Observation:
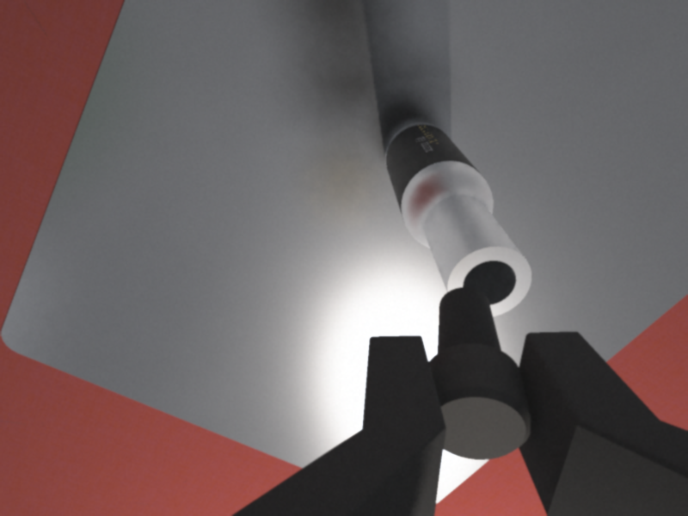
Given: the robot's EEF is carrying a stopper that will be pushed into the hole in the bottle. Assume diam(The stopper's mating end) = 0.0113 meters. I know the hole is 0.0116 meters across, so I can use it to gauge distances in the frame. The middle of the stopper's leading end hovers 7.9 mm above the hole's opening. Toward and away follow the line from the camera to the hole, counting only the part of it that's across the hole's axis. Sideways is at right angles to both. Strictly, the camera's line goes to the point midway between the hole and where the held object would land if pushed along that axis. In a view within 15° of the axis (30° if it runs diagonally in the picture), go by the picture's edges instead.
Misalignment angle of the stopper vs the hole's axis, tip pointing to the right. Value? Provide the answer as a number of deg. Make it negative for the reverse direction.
10
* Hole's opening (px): (489, 283)
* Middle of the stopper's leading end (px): (464, 307)
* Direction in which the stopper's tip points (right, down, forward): [0.16, -0.51, 0.84]
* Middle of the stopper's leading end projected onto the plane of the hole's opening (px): (455, 286)
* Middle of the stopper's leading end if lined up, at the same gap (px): (500, 304)
